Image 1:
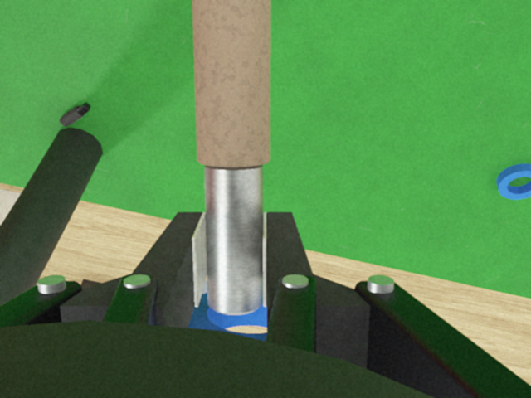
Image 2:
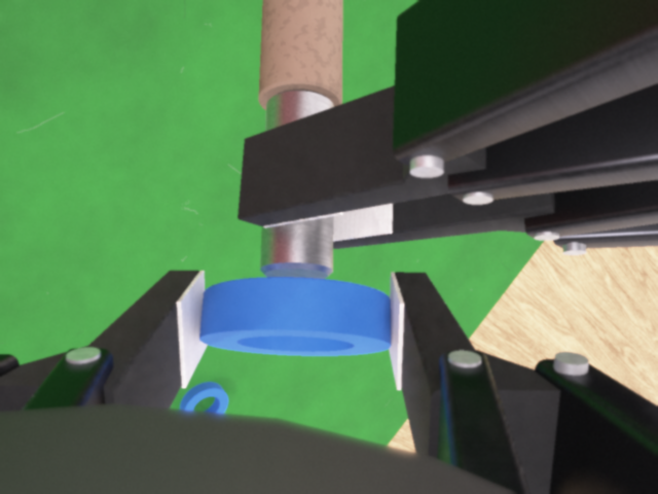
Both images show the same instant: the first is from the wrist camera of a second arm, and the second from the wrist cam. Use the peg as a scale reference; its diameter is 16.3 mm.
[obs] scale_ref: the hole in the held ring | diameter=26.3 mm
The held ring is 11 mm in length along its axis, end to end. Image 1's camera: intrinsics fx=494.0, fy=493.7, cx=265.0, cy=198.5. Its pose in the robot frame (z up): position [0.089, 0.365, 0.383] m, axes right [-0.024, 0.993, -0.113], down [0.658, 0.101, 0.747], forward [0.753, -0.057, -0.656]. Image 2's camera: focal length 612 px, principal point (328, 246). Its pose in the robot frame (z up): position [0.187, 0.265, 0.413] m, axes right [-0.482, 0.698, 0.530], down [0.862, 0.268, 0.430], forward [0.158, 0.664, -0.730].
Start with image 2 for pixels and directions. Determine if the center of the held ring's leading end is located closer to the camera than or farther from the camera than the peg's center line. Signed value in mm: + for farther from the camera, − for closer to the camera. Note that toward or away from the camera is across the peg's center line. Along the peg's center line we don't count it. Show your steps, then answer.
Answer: Image 2: leading end at (297, 298), peg at (296, 275)
Image 1: leading end at (251, 312), peg at (235, 304)
Let g be the gap along the axis, d the offset away from image 2's camera, and s the offset to the right in image 2
s ≈ 0.4 mm
In image 2 it looks 5.3 mm out along the axis: 0.98 g + 0.2 d = 5.3
In image 1 it looks 4.6 mm across the axis (right is positive): 0.77 d + 0.64 s = 4.6
Solving: g = 4.3 mm, d = 5.6 mm
Answer: +5.6
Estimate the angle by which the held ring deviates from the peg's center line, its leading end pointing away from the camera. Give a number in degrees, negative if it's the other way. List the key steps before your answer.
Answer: If it were straight, the held ring would be seen about 80° from end-on
It's seen about 78° from end-on
Its rear end leans 80 - 78 = 2° closer to the camera, so its leading end points farther from the camera
Answer: +2
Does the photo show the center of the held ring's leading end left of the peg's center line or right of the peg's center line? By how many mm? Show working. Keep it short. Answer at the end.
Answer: Leading end at (297, 298), peg at (296, 275)
Gap along the axis ≈ 4.3 mm
Pushed straight on, it lands at (298, 280)
Its miss has a component of 1.8 px right
Scale that way ≈ 4.42 px/mm
Offset = 1.8 / 4.42 = 0.4 mm
Answer: 0.4 mm right
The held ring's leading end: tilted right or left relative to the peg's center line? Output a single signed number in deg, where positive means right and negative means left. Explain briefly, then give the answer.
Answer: Leading end at (297, 298)
10 mm back along its center line: (295, 342)
If it were straight, that would be at (296, 342)
The difference has a component of 0.9 px left
At about 4.45 px/mm, that's 0.9 / 4.45 = 0.2 mm
Its rear end leans asin(0.2 / 10) = 1° that way, so its leading end points right
Answer: +1
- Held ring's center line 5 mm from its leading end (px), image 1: (250, 328)
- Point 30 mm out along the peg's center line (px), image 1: (237, 396)
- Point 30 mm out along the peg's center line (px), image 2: (293, 415)
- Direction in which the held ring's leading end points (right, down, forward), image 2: [0.03, -0.96, 0.28]
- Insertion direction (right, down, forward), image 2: [0.01, -0.97, 0.25]
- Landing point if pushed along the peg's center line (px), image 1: (251, 299)
